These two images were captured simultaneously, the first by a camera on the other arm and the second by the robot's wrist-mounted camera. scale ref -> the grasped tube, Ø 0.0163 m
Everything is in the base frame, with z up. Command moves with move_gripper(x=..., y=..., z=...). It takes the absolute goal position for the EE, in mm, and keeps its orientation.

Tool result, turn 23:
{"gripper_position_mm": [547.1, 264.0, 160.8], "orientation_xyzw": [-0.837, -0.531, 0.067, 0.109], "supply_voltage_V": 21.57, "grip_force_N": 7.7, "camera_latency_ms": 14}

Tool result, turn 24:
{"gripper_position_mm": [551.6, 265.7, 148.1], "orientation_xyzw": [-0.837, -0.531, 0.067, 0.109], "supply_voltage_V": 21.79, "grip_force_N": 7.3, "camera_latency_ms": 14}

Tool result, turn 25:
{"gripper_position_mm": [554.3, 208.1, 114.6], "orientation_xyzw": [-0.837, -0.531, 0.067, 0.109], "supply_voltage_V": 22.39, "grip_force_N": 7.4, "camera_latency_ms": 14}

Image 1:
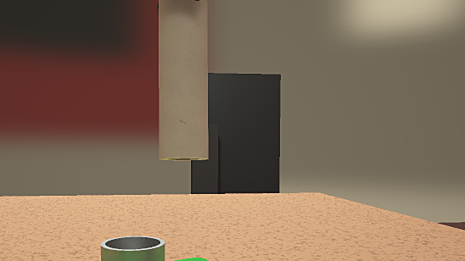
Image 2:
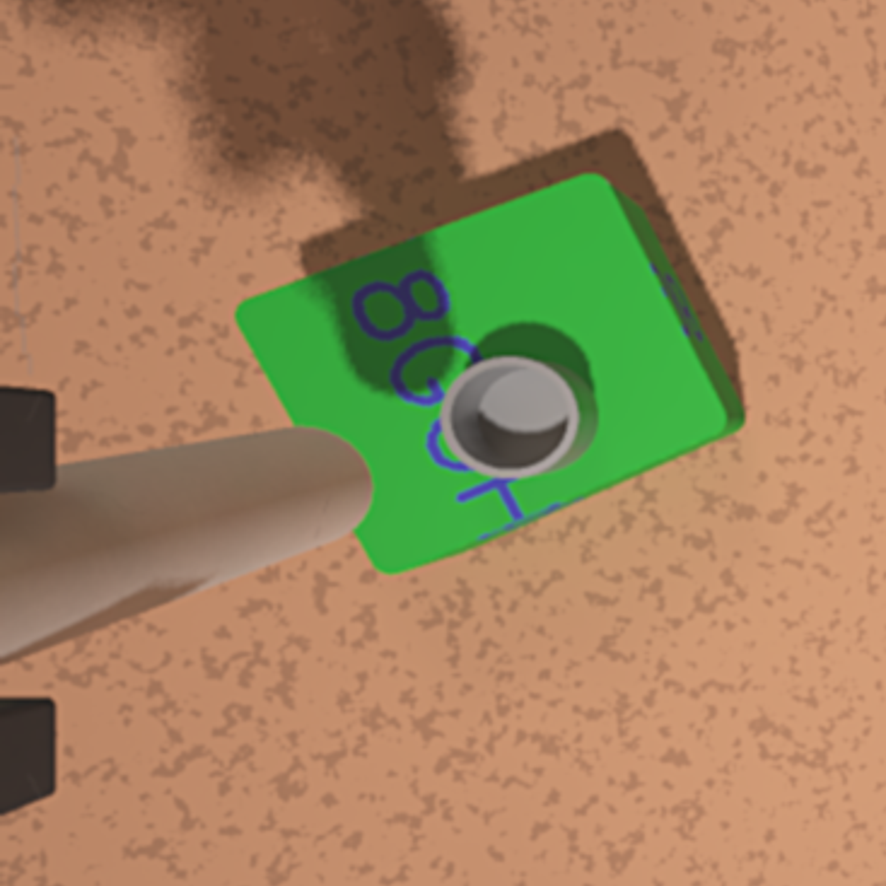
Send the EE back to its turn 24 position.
move_gripper(x=551.6, y=265.7, z=148.1)

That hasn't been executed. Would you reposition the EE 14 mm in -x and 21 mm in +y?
move_gripper(x=540.3, y=229.1, z=114.6)

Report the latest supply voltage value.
22.39 V
